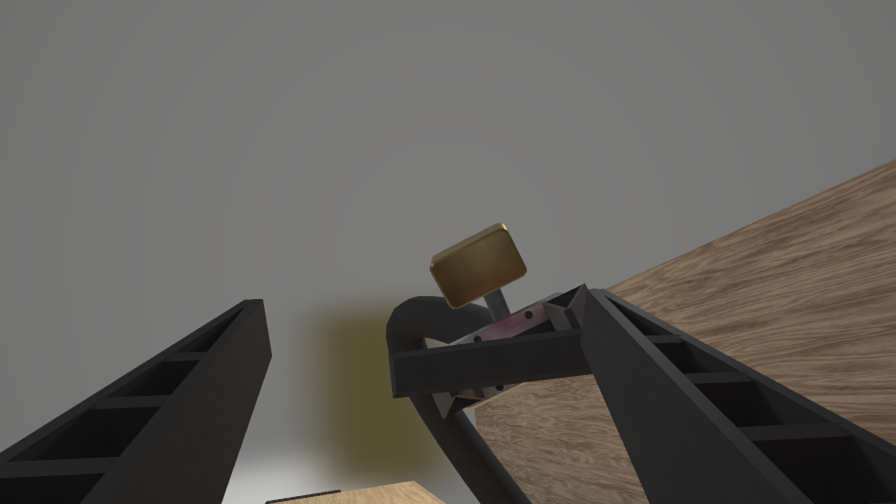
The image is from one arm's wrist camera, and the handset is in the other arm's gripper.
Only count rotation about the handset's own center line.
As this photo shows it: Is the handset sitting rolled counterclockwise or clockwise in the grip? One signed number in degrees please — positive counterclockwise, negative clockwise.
-18
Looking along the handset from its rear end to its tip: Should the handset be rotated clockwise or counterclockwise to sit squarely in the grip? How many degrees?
clockwise, 18°
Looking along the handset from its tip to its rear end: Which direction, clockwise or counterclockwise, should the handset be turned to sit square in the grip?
counterclockwise
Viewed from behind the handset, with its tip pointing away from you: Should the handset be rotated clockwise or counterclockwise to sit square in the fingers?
clockwise
